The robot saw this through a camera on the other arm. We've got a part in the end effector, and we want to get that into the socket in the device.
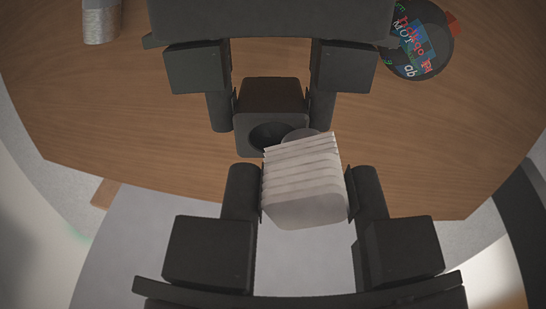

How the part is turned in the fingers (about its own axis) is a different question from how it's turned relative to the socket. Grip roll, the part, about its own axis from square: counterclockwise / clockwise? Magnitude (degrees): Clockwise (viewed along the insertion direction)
counterclockwise, 21°

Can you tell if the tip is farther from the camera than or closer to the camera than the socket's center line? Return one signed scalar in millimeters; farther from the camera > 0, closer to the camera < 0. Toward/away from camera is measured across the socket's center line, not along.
2

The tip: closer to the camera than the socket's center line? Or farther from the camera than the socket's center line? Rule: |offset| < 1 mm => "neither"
farther

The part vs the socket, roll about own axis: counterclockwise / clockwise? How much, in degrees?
counterclockwise, 22°

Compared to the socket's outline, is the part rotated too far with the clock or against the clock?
against

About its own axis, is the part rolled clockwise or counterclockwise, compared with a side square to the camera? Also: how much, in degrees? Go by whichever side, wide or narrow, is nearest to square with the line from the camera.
counterclockwise, 12°

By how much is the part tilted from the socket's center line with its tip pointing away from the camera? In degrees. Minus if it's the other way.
-3

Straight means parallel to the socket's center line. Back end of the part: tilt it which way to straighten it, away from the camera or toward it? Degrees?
Toward the camera, 3°

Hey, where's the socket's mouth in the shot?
(273, 139)

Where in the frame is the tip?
(302, 140)

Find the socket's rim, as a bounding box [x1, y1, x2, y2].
[249, 123, 298, 153]

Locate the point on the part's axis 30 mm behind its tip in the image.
(306, 196)

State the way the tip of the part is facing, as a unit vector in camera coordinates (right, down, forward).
[0.03, -0.73, 0.68]

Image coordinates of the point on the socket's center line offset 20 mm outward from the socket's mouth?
(274, 172)

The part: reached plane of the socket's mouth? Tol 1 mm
yes

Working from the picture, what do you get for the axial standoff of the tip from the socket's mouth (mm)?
1 mm

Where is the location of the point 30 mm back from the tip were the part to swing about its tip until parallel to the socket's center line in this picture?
(310, 194)

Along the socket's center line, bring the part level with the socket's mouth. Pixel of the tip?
(301, 139)
